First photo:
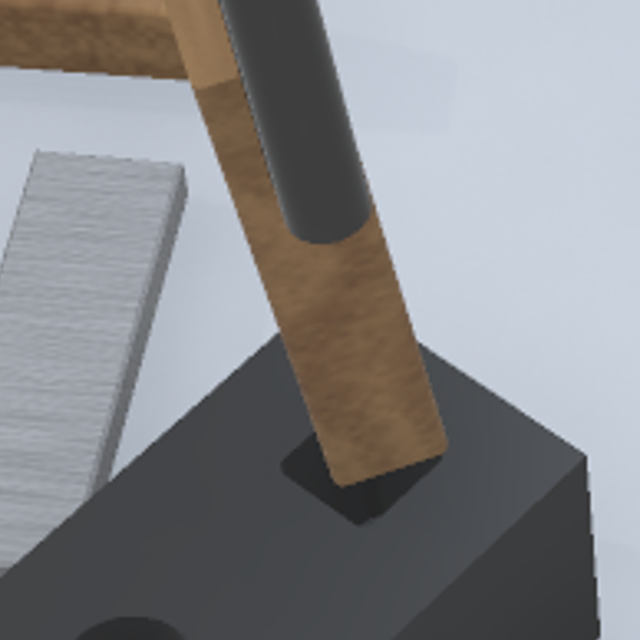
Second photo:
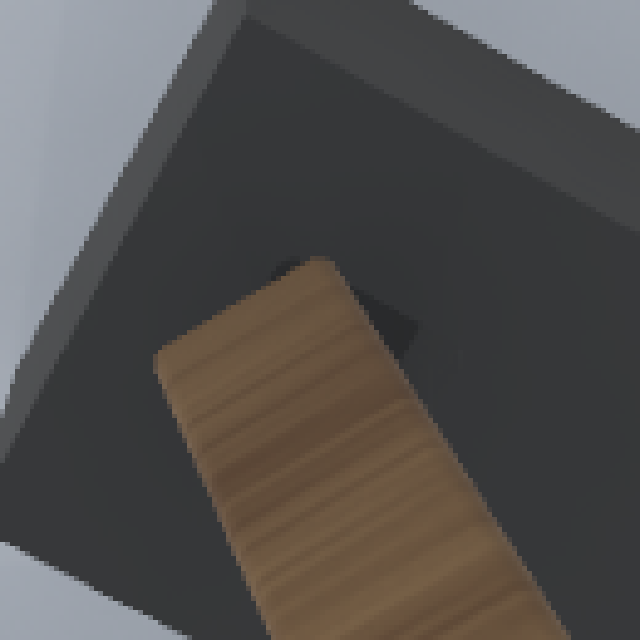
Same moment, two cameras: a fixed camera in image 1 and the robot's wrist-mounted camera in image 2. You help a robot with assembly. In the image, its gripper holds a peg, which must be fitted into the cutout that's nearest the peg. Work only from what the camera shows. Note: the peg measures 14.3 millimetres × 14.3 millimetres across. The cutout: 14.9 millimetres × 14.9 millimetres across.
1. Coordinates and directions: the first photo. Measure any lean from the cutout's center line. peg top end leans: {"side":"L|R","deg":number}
{"side":"L","deg":5}
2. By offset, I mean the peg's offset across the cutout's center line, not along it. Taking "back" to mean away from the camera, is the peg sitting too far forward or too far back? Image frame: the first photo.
too far back
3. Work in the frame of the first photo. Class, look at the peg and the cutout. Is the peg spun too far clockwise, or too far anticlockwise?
clockwise
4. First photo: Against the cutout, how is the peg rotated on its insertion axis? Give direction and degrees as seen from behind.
Clockwise 32°
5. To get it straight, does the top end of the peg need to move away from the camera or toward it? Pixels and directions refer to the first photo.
Away
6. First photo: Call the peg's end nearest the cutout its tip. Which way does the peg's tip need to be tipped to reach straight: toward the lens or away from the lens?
Toward the lens, by 10°.
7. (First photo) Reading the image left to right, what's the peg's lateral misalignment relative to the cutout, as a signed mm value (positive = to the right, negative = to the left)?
+2.5 mm
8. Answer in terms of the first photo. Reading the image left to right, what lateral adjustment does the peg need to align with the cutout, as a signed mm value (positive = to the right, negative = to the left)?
-2.5 mm
